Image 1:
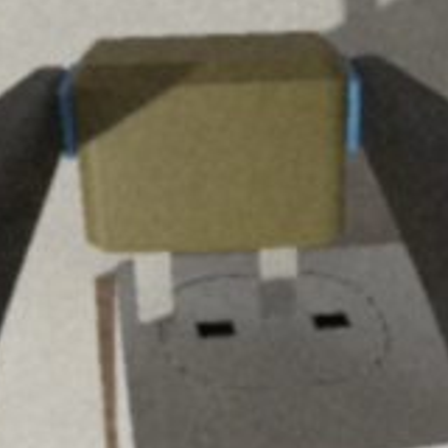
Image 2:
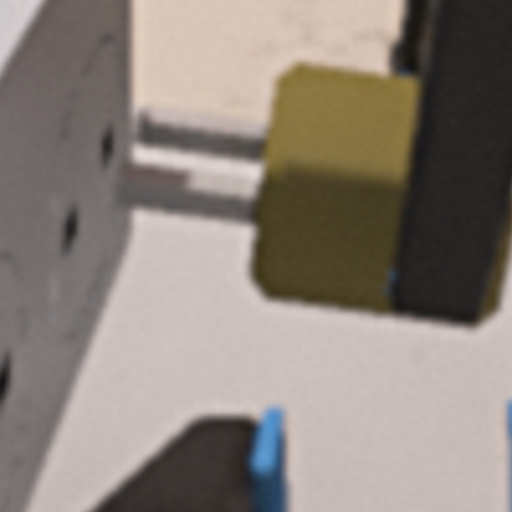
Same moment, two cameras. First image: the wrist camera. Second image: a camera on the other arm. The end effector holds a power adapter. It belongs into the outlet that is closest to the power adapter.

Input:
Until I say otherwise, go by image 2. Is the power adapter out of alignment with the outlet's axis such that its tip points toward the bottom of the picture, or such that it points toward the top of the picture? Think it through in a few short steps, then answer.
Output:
Tip at (127, 152)
30 mm back along its center line: (346, 184)
If it were straight, that would be at (347, 176)
The difference has a component of 7.6 px toward the bottom of the picture
At about 7.37 px/mm, that's 7.6 / 7.37 = 1.0 mm
Its tail end leans asin(1.0 / 30) = 2° that way, so its tip points toward the top of the picture
Final answer: Up

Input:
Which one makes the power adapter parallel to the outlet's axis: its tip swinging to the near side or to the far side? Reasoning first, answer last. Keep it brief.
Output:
If it were straight, the power adapter would be seen about 80° from end-on
It's seen about 86° from end-on
Its tail end leans 86 - 80 = 6° to the far side, so its tip points to the near side
Final answer: Far side

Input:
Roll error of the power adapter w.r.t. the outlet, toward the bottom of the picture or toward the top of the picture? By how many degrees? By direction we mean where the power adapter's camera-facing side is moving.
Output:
Up, 8°

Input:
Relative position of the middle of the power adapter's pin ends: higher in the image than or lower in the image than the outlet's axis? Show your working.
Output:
Tip at (127, 152), outlet at (89, 186)
Gap along the axis ≈ 2.8 mm
Pushed straight in, it lands at (107, 150)
Its miss has a component of 37.8 px toward the top of the picture
Scale that way ≈ 7.54 px/mm
Offset = 37.8 / 7.54 = 5.0 mm
Final answer: Higher

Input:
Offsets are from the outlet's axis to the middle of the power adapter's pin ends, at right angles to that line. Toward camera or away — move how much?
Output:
9.6 mm toward the camera.

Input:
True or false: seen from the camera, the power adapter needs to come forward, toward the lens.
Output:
True
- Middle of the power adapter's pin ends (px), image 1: (217, 315)
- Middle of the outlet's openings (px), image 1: (274, 325)
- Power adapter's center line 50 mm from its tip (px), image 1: (208, 55)
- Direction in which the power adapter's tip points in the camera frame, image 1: [0.03, 0.96, 0.26]
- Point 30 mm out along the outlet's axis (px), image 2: (317, 211)
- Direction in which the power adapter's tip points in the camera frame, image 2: [-0.99, -0.14, -0.08]
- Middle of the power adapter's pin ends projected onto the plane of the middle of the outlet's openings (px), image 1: (216, 327)

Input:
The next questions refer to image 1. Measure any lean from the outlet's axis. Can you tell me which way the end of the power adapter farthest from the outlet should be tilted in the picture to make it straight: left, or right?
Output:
Right

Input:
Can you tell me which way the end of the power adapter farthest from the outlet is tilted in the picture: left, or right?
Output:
Left
